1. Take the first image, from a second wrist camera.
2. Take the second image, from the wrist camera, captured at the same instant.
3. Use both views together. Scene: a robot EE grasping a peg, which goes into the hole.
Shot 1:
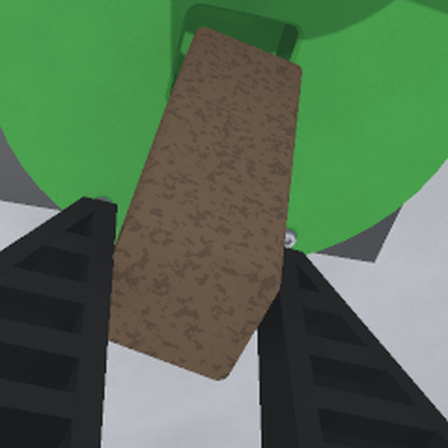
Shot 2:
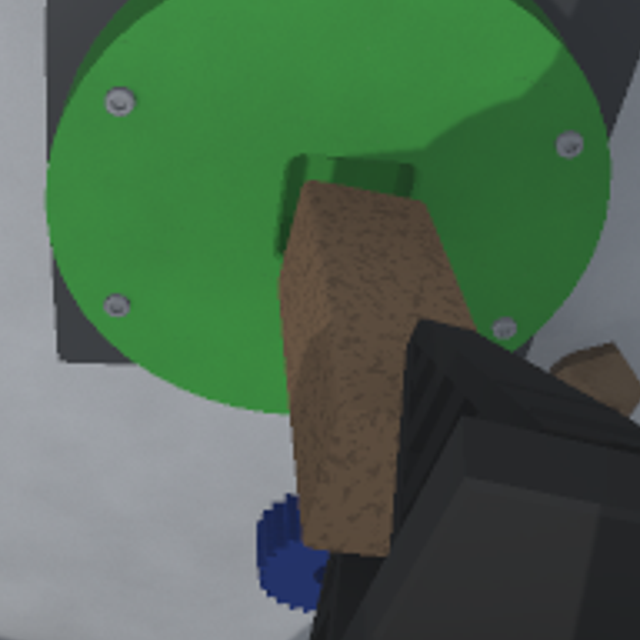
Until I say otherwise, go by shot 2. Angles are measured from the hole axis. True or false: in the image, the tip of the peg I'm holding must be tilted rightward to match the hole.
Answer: True
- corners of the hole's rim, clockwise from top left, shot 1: (192, 5), (301, 28), (269, 123), (167, 104)
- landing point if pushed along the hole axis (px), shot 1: (227, 66)
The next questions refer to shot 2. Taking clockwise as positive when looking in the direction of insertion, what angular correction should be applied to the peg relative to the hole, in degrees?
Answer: -6°
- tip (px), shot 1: (231, 93)
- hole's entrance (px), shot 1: (232, 67)
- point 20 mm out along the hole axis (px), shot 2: (354, 282)
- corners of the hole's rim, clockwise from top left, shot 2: (291, 157), (418, 168), (394, 267), (276, 259)
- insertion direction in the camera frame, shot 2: [-0.12, -0.73, 0.67]
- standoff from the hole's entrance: 11.5 mm
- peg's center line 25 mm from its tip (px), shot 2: (368, 319)
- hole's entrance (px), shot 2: (345, 214)
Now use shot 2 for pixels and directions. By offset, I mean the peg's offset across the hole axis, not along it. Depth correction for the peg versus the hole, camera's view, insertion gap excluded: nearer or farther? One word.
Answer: farther
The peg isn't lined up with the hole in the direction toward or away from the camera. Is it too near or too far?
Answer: Too near
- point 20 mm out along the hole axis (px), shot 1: (239, 115)
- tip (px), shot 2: (351, 247)
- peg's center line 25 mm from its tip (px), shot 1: (215, 157)
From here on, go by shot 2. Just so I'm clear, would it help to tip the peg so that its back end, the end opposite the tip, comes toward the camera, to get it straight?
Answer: No
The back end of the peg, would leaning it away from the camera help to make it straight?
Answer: Yes
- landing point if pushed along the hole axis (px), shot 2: (346, 209)
